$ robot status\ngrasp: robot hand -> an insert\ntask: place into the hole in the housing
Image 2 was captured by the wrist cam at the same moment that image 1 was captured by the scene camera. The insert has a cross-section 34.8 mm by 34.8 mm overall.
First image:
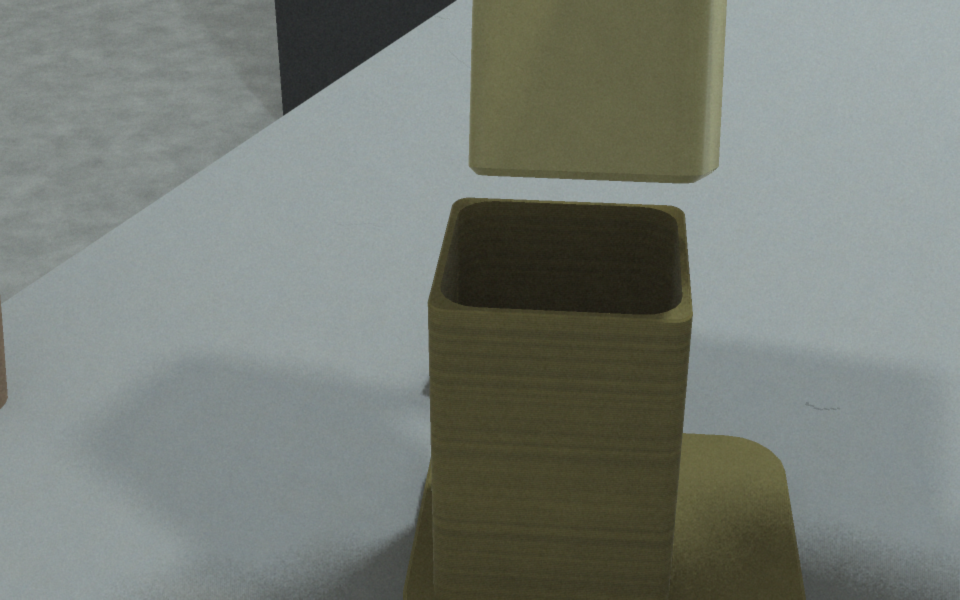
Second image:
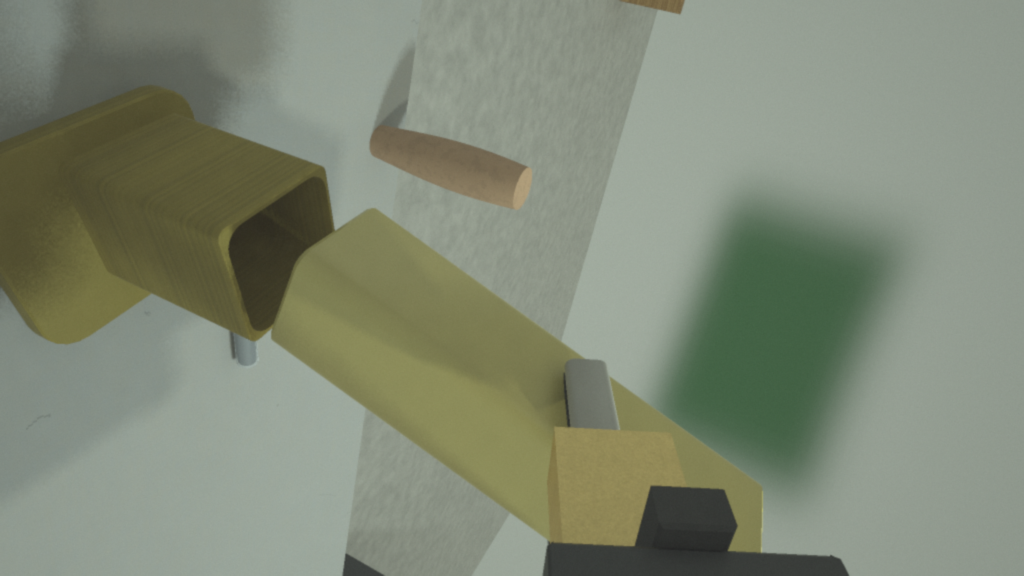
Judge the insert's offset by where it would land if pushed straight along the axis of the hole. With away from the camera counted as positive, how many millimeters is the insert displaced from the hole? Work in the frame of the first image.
-4.9 mm

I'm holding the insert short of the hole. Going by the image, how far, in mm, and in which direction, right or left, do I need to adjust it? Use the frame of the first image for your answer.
5.0 mm, left

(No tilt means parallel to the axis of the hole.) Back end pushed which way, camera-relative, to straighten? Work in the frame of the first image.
Toward the camera.

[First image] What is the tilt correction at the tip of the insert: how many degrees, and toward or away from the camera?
21° away from the camera
